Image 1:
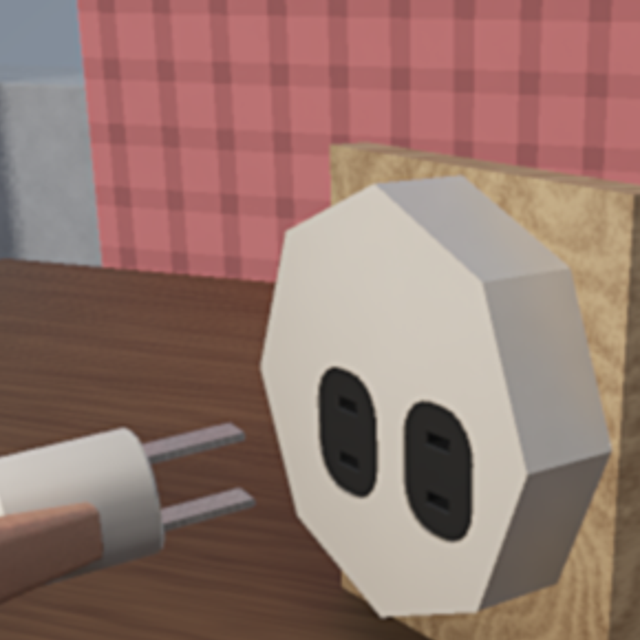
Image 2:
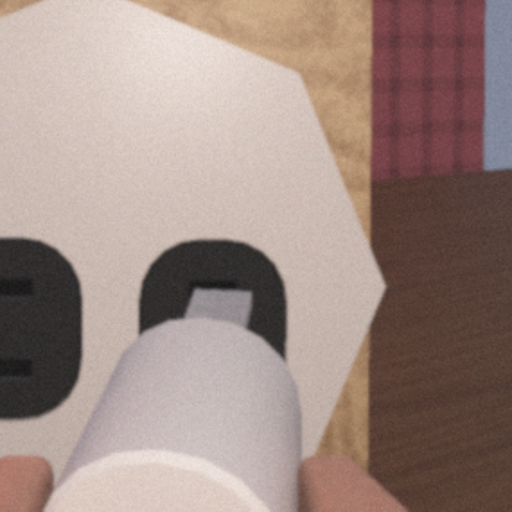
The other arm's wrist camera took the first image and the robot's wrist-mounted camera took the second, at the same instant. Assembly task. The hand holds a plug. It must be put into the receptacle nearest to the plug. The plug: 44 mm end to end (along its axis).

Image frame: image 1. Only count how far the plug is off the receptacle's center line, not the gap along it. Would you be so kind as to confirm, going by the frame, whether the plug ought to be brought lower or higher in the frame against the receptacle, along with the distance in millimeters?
Lower, 10 mm
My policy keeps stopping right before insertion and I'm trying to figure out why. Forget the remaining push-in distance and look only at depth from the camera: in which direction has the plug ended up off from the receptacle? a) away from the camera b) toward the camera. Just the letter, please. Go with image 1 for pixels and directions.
b
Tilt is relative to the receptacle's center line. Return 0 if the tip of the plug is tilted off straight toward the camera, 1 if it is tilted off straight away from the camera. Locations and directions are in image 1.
0
